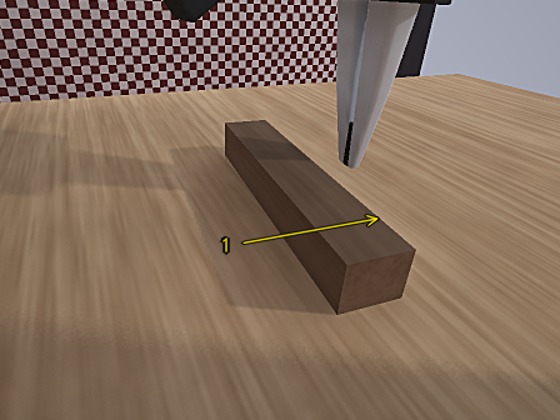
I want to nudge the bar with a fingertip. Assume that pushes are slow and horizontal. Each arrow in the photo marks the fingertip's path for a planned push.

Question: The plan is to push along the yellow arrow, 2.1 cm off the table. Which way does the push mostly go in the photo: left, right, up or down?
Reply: right

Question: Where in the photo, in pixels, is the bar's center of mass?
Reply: (289, 187)

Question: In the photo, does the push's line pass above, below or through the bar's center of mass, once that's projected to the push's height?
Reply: Below it

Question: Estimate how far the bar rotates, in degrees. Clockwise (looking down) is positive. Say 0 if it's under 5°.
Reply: -24
